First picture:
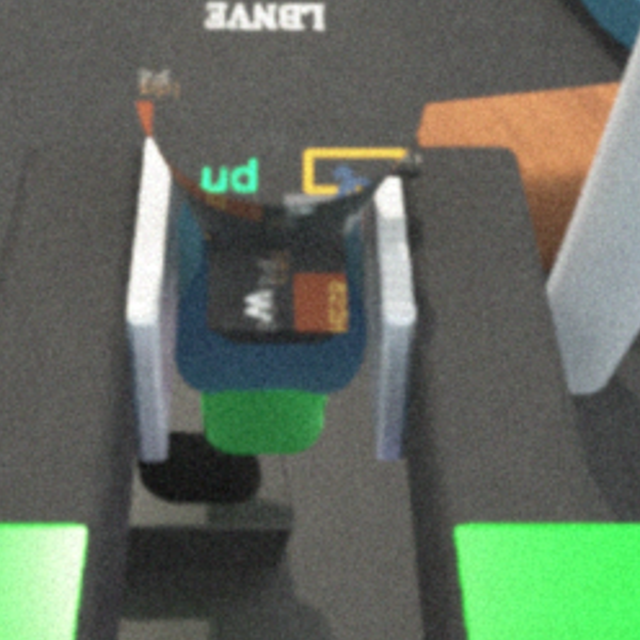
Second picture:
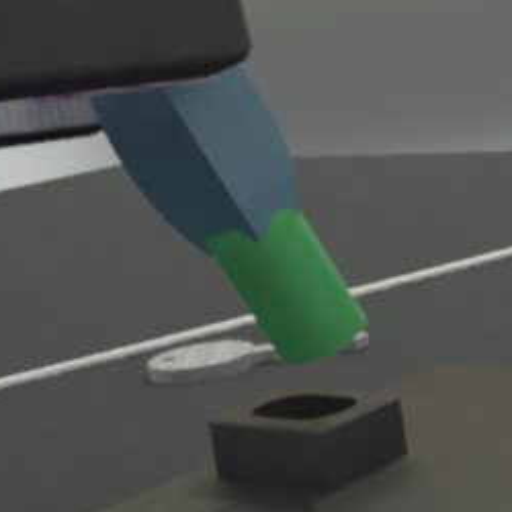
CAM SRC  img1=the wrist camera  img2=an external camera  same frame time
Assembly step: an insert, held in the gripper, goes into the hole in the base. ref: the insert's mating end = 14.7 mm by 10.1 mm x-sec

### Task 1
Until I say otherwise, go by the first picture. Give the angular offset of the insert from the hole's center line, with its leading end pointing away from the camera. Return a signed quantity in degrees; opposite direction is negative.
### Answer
+23

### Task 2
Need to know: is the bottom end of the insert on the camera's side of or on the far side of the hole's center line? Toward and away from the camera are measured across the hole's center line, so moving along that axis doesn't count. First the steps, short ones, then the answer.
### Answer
The first picture: leading end at [262, 416], hole at [199, 467]
The second picture: leading end at [326, 343], hole at [304, 406]
Let g be the gap along the axis, d the offset away from the first picture's camera, and s the offset to the right in the first picture
s ≈ 5.5 mm
In the first picture it looks 8.0 mm out along the axis: 0.64 g + 0.77 d - 0.02 s = 8.0
In the second picture it looks 8.4 mm out along the axis: 0.97 g + 0.09 d - 0.23 s = 8.4
Solving: g = 9.7 mm, d = 2.4 mm
Answer: Far side

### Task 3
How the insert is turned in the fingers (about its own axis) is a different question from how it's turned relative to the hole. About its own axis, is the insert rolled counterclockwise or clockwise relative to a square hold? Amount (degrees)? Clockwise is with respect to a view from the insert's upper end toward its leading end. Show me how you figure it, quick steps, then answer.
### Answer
Across its leading end, its midline runs from [205, 416] to [319, 417]
Square in the fingers, that would run from [205, 416] to [319, 417]
So it's rolled about 0°
Answer: 0 degrees

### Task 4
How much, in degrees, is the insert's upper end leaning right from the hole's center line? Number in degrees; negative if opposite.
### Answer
-6

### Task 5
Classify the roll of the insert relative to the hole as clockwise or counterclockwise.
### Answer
Clockwise

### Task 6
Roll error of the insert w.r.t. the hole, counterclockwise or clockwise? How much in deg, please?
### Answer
Clockwise, 7 degrees

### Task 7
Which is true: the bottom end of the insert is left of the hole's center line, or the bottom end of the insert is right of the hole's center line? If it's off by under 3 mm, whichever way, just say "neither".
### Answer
Right

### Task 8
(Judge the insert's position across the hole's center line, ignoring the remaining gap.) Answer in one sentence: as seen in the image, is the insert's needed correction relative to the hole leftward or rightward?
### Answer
Its needed correction is leftward.
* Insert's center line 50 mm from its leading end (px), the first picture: [273, 230]
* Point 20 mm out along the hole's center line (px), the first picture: [232, 360]
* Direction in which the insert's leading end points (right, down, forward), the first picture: [-0.03, 0.50, 0.87]
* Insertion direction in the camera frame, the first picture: [-0.22, 0.76, 0.62]
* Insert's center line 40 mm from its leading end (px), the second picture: [172, 102]
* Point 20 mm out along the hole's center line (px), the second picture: [284, 271]
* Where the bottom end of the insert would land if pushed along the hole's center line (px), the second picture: [335, 409]
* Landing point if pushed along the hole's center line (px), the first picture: [245, 466]
